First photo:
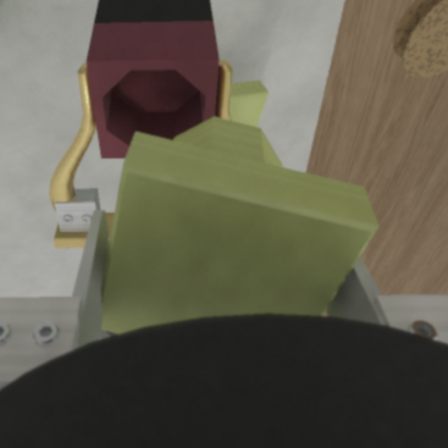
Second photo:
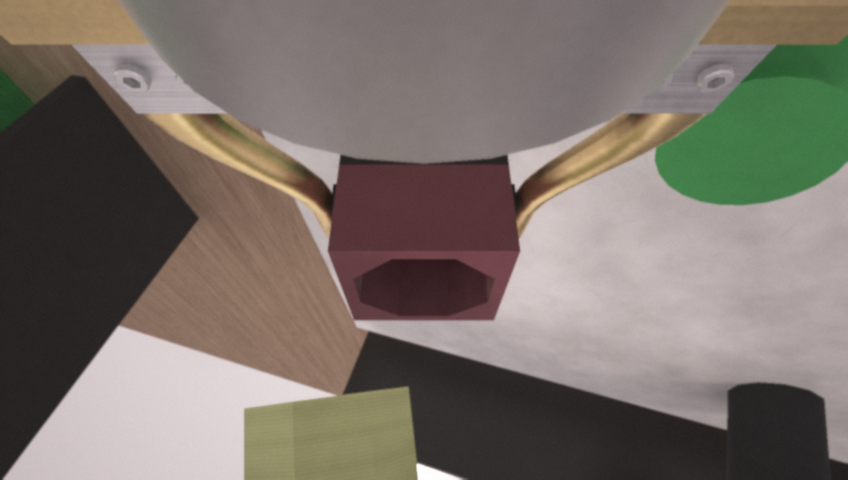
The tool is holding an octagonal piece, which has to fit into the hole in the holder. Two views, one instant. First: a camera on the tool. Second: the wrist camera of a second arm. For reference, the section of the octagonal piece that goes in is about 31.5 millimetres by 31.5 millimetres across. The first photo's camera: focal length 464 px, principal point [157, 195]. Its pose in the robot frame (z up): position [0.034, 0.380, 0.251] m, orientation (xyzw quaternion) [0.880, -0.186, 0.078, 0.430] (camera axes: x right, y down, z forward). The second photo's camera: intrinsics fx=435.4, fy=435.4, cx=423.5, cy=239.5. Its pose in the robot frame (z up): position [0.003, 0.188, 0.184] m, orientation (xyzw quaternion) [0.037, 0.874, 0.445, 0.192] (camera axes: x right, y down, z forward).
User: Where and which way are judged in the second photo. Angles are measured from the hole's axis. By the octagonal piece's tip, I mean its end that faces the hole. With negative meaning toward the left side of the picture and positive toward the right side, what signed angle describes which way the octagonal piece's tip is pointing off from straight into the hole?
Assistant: -9°

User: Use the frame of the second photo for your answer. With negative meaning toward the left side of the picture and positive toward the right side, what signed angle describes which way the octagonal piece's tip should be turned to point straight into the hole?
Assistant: +9°

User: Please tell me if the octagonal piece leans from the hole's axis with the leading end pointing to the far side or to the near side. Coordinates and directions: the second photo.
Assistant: near side

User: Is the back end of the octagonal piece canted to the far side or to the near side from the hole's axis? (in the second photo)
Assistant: far side
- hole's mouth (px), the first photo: [154, 113]
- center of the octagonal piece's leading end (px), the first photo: [221, 169]
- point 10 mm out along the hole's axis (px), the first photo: [154, 133]
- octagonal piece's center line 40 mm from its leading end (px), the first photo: [217, 265]
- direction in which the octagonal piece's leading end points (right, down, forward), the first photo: [0.14, -0.57, 0.81]
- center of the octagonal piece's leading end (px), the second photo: [329, 397]
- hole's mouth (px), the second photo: [423, 291]
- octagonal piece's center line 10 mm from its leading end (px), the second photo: [332, 449]
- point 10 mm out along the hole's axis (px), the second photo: [423, 331]
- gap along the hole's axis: 25.0 mm
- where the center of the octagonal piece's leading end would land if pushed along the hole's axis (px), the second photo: [341, 288]
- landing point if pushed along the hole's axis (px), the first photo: [215, 116]

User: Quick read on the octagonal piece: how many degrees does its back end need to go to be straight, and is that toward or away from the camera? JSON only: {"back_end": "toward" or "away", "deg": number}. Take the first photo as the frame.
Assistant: {"back_end": "away", "deg": 13}

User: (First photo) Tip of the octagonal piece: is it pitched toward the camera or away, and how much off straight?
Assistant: Away, 13°
